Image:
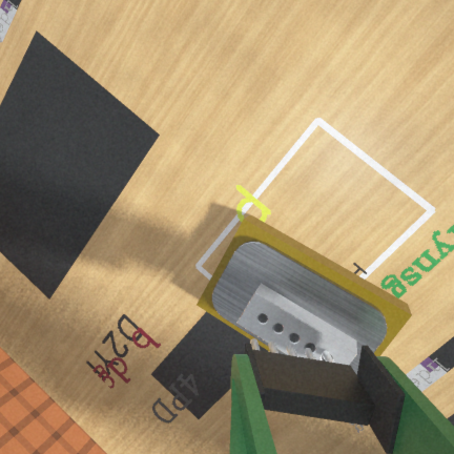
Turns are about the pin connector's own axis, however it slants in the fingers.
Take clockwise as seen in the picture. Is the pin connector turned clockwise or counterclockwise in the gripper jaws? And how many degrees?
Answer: Clockwise, 10°
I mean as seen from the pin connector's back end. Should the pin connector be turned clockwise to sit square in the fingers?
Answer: No
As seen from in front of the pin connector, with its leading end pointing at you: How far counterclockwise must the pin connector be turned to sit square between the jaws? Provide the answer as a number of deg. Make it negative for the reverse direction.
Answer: -10
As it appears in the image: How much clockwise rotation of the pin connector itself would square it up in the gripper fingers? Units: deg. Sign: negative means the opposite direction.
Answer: -10
